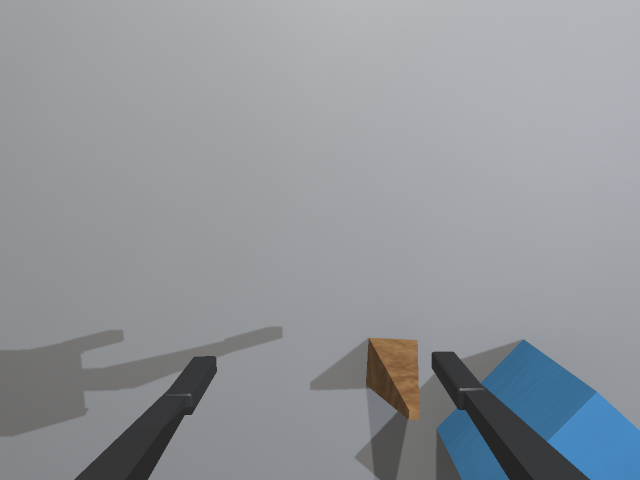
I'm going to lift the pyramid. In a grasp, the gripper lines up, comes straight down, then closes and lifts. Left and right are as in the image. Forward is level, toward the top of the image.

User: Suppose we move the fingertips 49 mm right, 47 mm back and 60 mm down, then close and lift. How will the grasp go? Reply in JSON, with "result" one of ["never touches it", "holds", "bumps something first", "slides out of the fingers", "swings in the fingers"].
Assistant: {"result": "holds"}

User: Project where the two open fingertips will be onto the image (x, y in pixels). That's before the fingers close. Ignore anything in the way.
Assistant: [335, 405] and [491, 402]

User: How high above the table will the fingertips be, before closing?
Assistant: 42 mm

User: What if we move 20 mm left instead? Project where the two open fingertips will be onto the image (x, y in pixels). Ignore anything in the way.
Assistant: [167, 364] and [381, 360]

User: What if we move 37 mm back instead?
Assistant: [219, 453] and [428, 449]
